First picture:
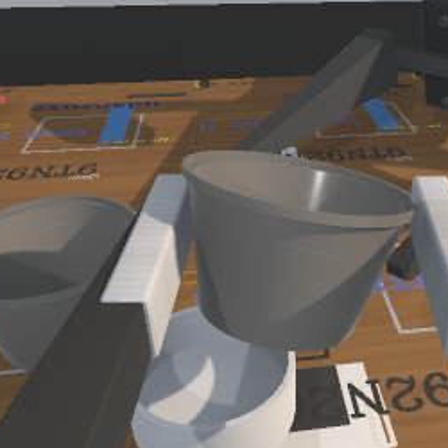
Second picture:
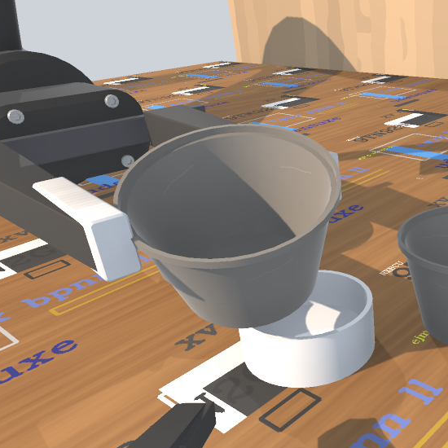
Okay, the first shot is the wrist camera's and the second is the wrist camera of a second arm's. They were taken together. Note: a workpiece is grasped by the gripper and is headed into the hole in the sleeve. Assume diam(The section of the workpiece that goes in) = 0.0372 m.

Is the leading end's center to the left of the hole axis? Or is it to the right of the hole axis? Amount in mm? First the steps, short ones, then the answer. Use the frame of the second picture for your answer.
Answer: Leading end at (251, 276), hole at (304, 301)
Gap along the axis ≈ 15.8 mm
Pushed straight in, it lands at (259, 323)
Its miss has a component of 48.3 px left
Scale that way ≈ 3.33 px/mm
Offset = 48.3 / 3.33 = 14.5 mm
Final answer: left, 14.5 mm
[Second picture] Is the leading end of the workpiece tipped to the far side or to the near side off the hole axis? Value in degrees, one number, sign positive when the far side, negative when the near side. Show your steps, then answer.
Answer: If it were straight, the workpiece would be seen about 63° from end-on
It's seen about 44° from end-on
Its top leans 63 - 44 = 19° to the near side, so its leading end points to the far side
Final answer: +19
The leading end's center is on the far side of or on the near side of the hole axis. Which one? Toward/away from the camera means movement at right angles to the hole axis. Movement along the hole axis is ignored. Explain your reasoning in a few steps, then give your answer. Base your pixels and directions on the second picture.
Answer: The second picture: leading end at (251, 276), hole at (304, 301)
The first picture: leading end at (277, 310), hole at (210, 359)
Let g be the gap along the axis, d the offset away from the second picture's camera, and s the offset to the right in the second picture
s ≈ -14.5 mm
In the second picture it looks 8.8 mm out along the axis: 0.86 g + 0.5 d + 0.02 s = 8.8
In the first picture it looks 8.8 mm out along the axis: 0.71 g - 0.52 d + 0.48 s = 8.8
Solving: g = 15.7 mm, d = -8.9 mm
Final answer: near side
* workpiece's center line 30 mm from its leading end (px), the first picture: (300, 190)
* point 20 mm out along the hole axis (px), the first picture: (204, 297)
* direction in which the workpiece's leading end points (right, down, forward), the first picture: [-0.19, 0.95, 0.23]
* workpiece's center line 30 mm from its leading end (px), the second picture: (232, 192)
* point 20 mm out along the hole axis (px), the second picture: (297, 243)
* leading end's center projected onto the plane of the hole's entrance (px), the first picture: (278, 358)
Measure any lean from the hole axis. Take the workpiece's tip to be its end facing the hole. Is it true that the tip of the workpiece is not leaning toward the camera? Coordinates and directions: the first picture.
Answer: No
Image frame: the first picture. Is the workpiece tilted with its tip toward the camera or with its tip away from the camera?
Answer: It's tilted 14° with its tip toward the camera.
